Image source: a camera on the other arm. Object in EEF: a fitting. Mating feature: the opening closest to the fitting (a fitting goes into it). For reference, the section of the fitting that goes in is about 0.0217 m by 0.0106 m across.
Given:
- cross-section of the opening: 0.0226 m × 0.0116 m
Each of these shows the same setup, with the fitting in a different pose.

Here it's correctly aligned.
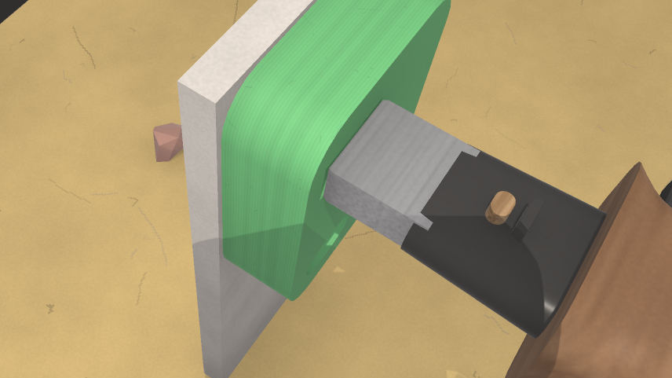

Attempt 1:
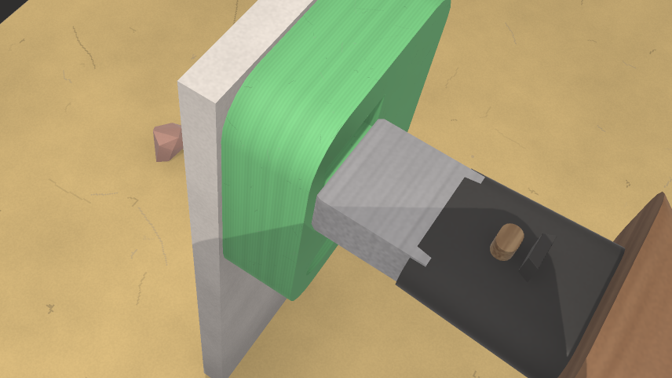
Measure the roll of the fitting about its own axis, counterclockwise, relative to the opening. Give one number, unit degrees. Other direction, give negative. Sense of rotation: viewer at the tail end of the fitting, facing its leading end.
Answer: 0.0
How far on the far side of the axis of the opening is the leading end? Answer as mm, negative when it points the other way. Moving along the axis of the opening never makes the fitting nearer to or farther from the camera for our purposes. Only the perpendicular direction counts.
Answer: -14.0

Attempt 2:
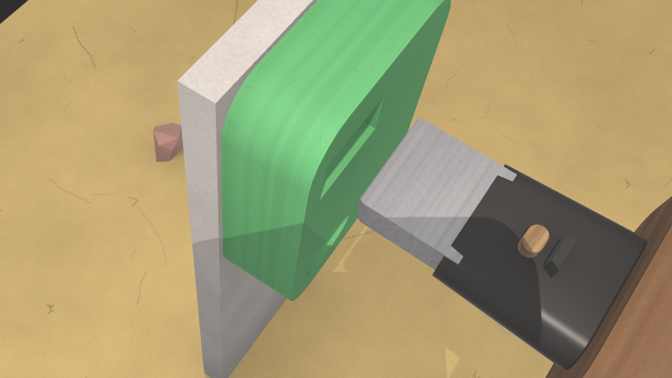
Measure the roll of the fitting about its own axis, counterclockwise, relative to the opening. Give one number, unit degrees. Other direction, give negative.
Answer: 11.5
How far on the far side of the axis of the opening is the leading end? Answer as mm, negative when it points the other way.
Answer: 0.4

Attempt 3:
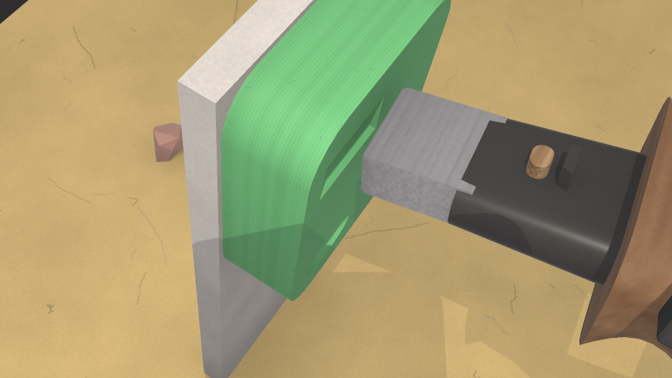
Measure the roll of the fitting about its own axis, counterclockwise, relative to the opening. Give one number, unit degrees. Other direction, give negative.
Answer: -4.5
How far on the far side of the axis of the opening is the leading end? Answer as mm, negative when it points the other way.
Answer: 2.9

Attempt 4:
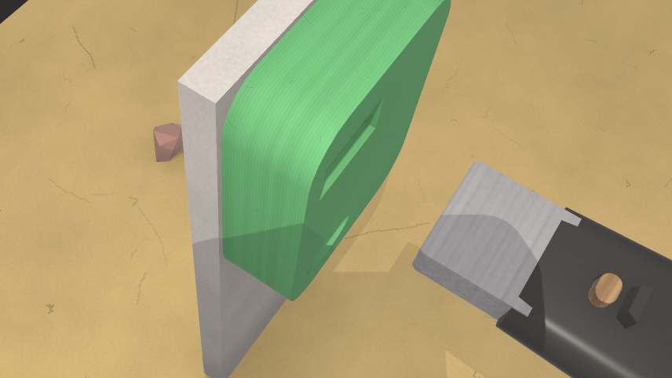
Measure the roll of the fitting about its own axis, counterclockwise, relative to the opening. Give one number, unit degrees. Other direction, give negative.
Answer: 10.4
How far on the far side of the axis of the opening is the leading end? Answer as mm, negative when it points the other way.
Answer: -3.5

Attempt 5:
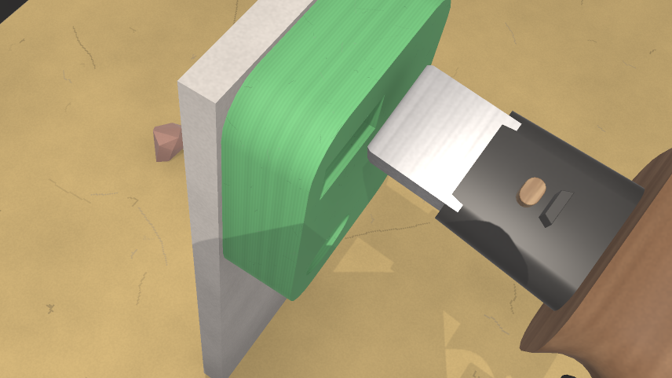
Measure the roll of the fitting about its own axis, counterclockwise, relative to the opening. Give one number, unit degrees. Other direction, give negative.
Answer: 23.6
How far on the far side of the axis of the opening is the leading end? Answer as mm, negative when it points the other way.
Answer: 6.1

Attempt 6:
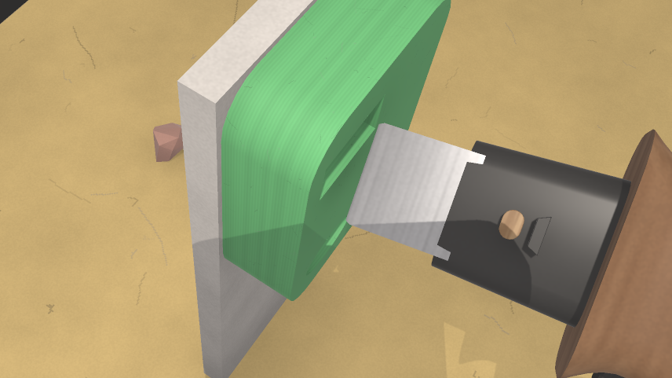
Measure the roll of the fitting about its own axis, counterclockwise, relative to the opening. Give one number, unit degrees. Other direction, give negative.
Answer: 36.7
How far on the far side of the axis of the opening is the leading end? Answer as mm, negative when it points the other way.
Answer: 5.9

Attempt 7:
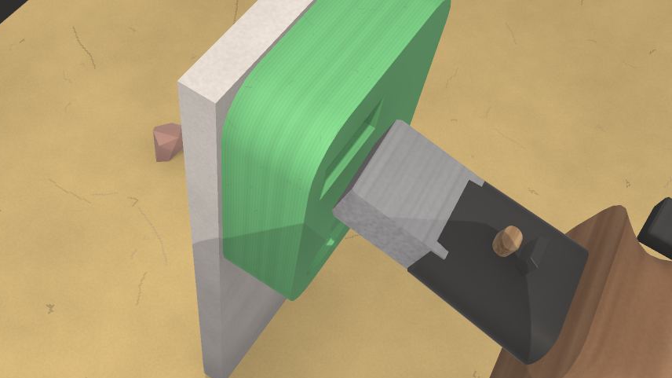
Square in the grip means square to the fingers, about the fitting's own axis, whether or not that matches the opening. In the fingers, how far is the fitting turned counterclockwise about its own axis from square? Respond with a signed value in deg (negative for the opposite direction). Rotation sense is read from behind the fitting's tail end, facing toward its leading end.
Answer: -20.0
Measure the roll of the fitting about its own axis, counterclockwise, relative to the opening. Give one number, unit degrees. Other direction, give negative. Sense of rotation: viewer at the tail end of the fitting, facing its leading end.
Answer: -4.5
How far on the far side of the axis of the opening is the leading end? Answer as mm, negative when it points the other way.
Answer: -0.3
